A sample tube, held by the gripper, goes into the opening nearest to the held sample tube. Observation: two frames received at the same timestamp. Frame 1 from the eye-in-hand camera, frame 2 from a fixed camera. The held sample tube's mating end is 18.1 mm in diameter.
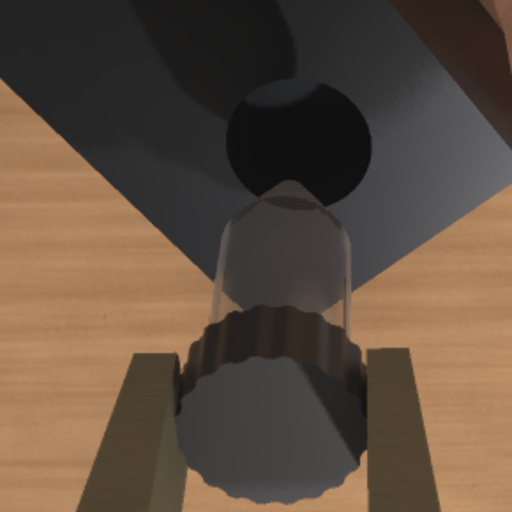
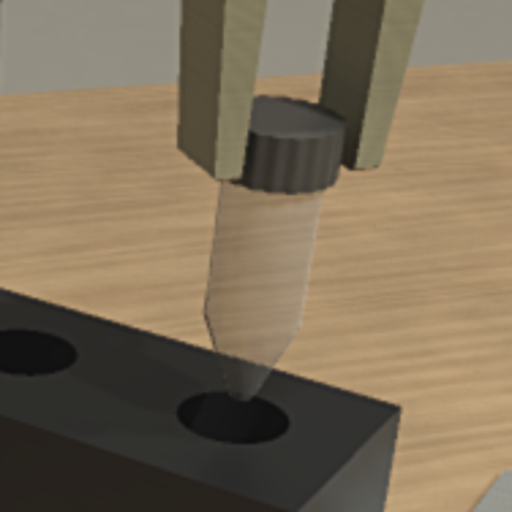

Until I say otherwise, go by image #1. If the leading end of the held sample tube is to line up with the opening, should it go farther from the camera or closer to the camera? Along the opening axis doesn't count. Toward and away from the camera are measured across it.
Closer
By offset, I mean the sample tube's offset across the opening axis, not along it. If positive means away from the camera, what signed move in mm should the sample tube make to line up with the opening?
-4.1 mm
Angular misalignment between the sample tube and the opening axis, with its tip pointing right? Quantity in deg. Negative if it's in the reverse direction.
-1
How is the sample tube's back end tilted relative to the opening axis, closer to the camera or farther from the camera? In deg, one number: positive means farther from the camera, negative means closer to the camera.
1
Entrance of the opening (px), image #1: (299, 146)
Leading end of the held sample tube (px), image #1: (290, 193)
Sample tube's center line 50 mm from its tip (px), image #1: (274, 406)
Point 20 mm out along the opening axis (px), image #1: (292, 213)
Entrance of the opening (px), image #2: (232, 417)
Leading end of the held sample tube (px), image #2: (240, 394)
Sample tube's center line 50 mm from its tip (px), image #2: (277, 144)
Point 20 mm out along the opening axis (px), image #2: (244, 323)
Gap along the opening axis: 7.0 mm
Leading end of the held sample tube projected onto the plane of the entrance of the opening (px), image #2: (236, 427)
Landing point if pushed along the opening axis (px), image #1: (292, 170)
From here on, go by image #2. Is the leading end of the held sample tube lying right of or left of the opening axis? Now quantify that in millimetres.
Right, 1.0 mm
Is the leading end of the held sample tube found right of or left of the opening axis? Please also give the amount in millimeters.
Right, 1.0 mm
